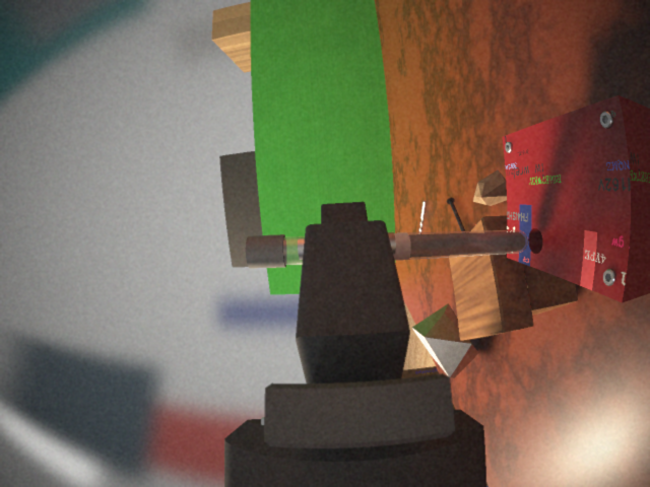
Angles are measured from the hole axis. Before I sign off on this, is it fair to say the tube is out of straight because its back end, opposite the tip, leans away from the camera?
No
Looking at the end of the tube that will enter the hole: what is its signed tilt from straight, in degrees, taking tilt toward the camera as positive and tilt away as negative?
-4°
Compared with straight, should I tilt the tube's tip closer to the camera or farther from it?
Closer to the camera.
